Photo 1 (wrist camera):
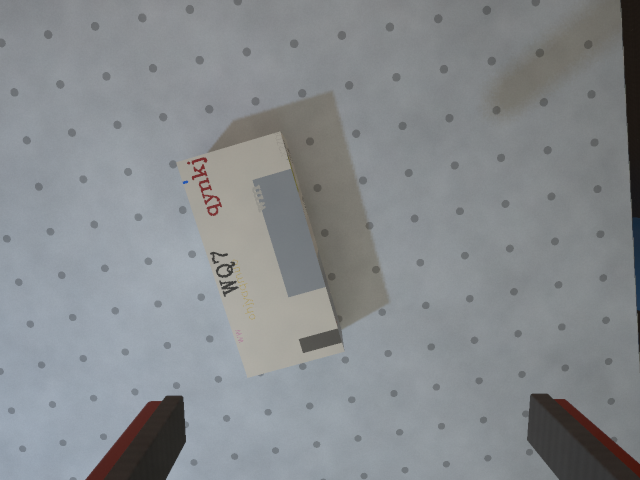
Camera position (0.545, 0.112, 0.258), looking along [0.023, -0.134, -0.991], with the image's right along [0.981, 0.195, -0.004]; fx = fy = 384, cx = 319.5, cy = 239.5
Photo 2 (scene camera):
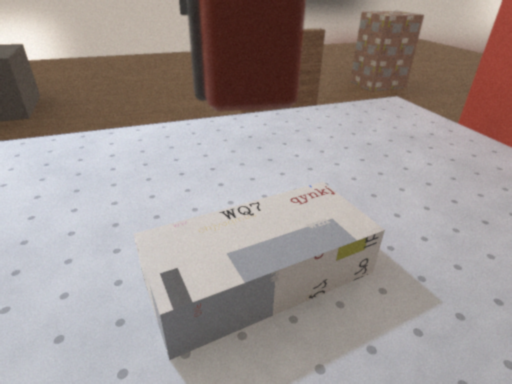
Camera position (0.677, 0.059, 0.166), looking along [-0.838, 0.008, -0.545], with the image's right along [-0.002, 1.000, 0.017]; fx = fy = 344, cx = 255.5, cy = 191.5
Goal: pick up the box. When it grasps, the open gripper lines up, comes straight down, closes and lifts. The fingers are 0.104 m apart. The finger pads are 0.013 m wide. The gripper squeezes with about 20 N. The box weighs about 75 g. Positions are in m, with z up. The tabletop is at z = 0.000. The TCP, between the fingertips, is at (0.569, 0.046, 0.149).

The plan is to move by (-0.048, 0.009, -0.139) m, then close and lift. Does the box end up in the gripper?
Yes.

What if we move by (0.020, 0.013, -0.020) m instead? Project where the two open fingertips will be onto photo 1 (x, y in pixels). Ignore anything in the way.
(266, 362) and (563, 360)

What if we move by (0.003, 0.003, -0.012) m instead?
(208, 392) and (520, 390)

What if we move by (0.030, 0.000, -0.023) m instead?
(289, 396) and (574, 394)
